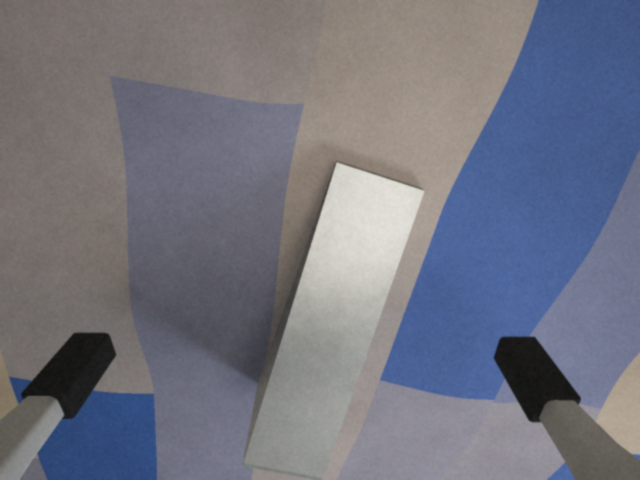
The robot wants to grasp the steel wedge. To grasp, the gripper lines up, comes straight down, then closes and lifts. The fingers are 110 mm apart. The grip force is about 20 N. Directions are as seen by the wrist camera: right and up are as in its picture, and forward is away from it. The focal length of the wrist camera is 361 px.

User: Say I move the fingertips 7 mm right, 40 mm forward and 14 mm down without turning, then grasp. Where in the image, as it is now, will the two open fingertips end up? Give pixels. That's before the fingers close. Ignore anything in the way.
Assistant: (188, 351) and (464, 353)

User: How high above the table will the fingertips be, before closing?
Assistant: 7 mm

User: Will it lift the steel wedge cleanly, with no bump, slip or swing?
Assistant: Yes
